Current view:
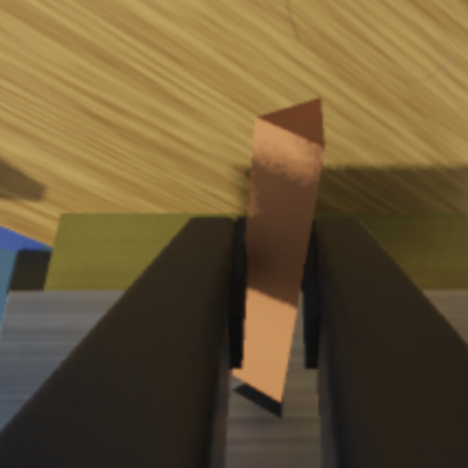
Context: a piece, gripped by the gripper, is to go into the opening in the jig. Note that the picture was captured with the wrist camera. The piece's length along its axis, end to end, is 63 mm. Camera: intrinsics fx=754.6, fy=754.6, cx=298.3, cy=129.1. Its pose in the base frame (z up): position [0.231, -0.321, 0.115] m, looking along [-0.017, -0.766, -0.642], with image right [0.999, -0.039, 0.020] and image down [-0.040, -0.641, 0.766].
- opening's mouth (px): (265, 389)
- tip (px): (264, 375)
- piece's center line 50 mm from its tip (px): (291, 187)
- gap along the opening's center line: 7 mm
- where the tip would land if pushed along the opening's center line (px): (264, 391)
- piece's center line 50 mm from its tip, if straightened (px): (261, 229)

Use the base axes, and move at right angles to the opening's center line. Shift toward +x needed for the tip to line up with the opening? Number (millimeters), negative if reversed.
0

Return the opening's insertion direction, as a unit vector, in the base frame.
[-0.07, -1.00, 0.00]

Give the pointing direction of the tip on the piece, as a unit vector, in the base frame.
[-0.15, -0.98, 0.15]

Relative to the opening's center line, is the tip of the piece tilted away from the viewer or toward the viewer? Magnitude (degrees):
toward, 9°

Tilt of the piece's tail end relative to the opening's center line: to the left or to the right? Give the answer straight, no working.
right

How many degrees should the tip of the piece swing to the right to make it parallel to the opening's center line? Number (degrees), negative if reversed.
5

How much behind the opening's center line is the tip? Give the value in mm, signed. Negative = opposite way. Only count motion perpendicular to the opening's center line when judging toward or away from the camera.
0

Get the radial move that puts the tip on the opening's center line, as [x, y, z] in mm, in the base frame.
[0.1, 0.0, -0.2]
